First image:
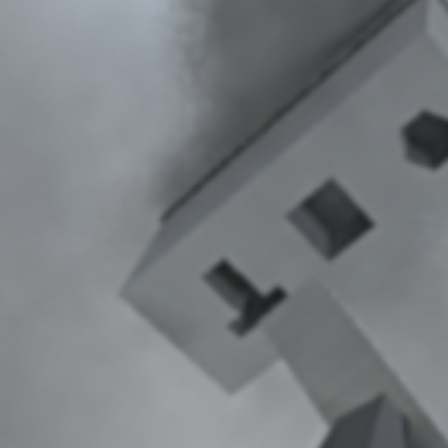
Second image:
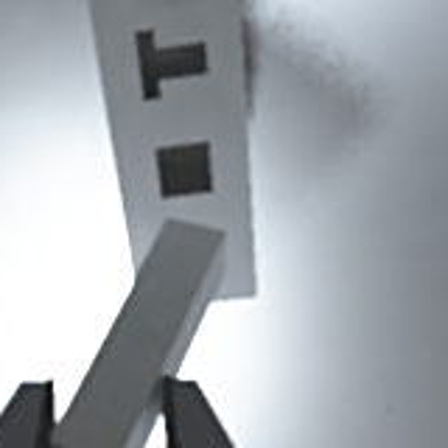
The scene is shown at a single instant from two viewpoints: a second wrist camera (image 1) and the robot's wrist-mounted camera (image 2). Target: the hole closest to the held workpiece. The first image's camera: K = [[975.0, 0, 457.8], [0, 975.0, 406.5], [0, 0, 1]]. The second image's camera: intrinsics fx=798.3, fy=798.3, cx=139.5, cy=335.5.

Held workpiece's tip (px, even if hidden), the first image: (305, 316)
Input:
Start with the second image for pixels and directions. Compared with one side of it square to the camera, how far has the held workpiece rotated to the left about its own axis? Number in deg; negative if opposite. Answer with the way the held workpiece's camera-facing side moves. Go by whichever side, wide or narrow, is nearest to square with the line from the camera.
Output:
18
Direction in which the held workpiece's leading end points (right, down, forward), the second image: [0.38, -0.75, 0.55]
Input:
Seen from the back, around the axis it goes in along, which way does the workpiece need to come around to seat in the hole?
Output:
Counterclockwise
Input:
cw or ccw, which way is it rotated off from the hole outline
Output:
cw
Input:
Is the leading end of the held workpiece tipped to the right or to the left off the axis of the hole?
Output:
Right
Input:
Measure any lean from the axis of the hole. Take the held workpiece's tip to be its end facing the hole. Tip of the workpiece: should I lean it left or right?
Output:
Left.
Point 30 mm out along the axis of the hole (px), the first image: (310, 297)
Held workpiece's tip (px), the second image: (197, 244)
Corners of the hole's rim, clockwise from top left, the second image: (154, 148), (209, 141), (213, 192), (161, 199)
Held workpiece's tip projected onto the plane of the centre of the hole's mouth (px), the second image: (184, 170)
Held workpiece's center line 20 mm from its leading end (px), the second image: (156, 328)
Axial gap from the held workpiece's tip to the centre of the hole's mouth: 0.0361 m
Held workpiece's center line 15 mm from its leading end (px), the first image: (349, 375)
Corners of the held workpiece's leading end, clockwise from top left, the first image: (261, 319), (313, 275), (347, 313), (298, 355)
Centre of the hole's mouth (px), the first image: (330, 220)
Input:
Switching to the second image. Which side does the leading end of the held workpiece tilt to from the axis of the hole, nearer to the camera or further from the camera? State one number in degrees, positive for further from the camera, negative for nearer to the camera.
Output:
-17
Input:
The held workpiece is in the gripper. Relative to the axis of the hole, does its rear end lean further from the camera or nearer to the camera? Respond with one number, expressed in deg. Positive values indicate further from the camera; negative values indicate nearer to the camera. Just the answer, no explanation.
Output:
17
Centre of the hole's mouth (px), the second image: (184, 170)
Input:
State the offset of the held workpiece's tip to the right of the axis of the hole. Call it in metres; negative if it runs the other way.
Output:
0.0000
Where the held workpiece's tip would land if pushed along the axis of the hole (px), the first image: (330, 220)
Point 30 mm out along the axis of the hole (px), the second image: (194, 229)
